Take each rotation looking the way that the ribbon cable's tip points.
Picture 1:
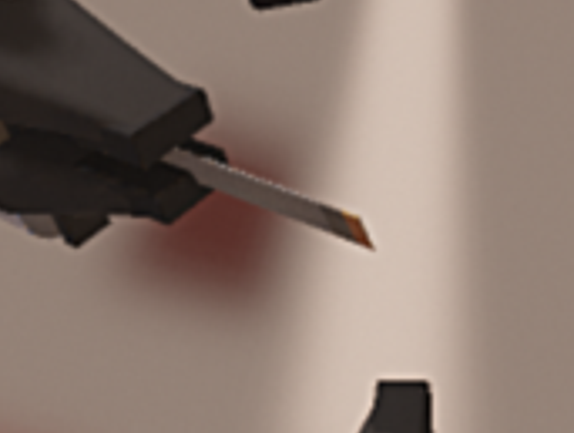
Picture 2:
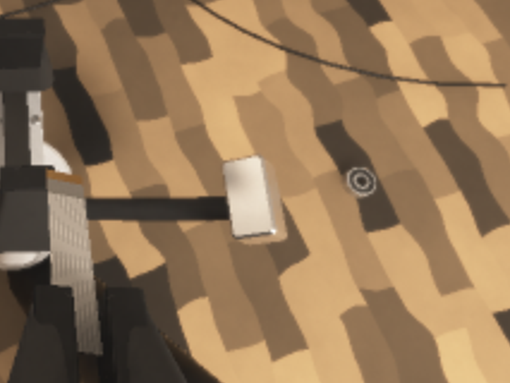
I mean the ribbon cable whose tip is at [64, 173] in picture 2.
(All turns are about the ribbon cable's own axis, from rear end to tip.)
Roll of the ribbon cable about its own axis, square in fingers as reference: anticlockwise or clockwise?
clockwise
